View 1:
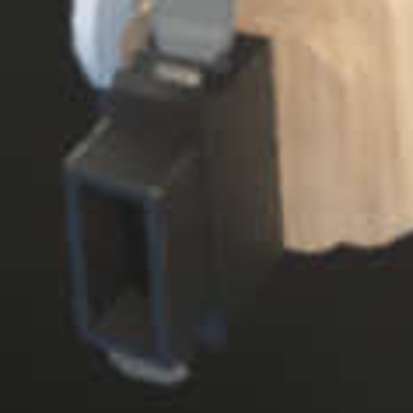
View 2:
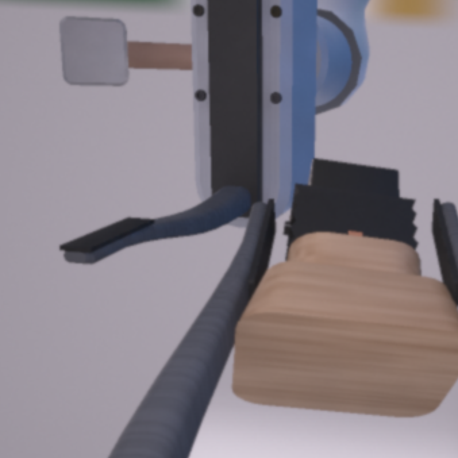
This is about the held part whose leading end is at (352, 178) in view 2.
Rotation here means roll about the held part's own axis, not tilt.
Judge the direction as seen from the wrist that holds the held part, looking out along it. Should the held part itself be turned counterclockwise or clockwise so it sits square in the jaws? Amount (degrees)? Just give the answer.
10.2° counterclockwise
